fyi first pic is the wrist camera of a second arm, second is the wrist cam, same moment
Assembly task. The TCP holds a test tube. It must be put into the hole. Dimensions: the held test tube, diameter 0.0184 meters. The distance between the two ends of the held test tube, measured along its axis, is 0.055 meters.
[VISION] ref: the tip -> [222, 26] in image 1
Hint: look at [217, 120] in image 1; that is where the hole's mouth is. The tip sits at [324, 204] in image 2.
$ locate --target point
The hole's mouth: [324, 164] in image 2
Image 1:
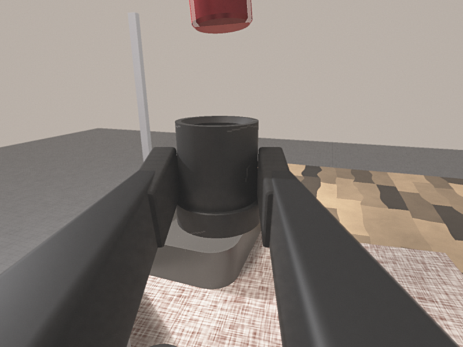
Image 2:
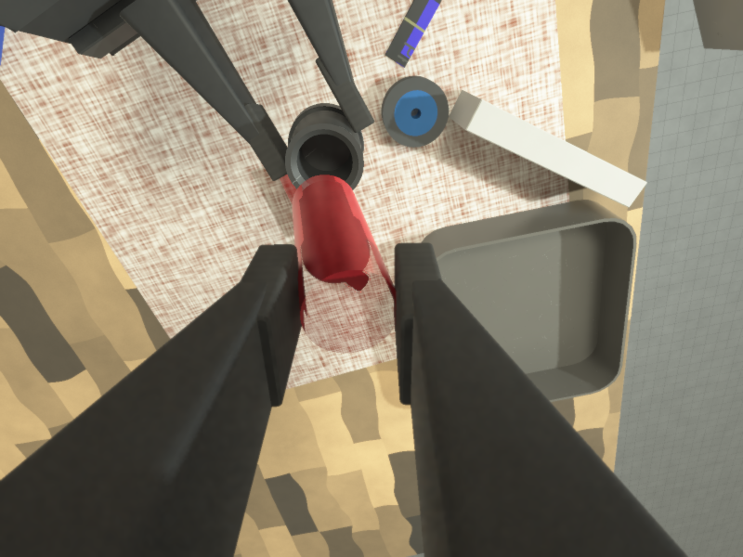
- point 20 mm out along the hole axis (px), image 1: [215, 52]
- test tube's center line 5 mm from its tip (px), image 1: [220, 8]
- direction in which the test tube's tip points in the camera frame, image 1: [0.09, 0.97, 0.23]
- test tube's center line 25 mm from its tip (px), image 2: [333, 242]
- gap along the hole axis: 27.7 mm
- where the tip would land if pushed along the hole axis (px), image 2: [326, 176]
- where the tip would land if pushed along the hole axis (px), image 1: [223, 118]
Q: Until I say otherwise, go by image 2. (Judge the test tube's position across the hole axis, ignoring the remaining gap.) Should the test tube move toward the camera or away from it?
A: toward
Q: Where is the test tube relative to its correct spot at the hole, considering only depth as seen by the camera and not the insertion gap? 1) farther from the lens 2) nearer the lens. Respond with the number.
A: 1
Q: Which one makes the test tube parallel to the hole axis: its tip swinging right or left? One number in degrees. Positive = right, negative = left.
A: 6
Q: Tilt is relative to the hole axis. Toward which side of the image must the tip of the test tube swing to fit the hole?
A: Right
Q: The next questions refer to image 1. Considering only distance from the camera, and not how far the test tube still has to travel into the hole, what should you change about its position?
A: Move it closer to the camera
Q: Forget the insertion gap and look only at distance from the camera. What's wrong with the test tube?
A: Too far from the camera.
